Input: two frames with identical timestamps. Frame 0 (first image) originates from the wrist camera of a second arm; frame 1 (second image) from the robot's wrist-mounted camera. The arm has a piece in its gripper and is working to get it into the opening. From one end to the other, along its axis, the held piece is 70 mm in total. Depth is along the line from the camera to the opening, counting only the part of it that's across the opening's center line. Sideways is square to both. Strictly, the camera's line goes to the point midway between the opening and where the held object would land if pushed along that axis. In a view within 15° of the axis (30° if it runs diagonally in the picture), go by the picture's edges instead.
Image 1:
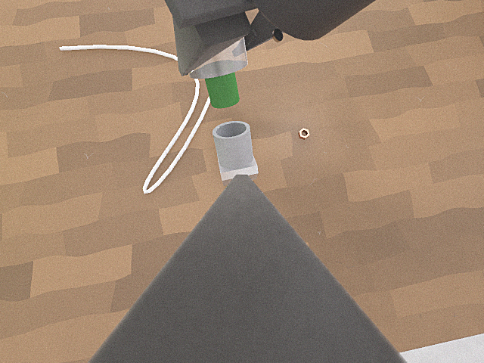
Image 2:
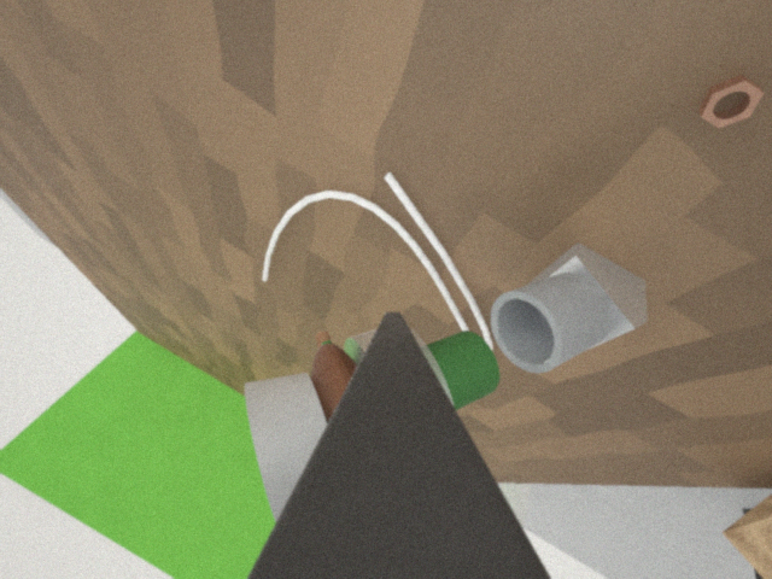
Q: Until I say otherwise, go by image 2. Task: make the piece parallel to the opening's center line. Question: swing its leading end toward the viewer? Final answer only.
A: no

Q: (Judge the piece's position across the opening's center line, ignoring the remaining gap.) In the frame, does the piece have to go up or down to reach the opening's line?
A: It has to go up in the frame.

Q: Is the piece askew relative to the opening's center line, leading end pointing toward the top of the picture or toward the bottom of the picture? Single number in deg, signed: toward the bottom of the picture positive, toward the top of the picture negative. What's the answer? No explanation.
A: +1
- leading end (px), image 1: (225, 102)
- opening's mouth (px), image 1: (231, 129)
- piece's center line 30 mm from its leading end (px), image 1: (216, 60)
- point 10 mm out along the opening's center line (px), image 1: (229, 118)
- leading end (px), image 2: (477, 360)
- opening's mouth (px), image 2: (522, 332)
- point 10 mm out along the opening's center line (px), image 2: (503, 340)
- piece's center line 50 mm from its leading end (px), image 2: (339, 420)
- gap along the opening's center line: 23.9 mm
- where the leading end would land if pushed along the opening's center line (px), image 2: (524, 338)
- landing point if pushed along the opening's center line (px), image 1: (230, 130)
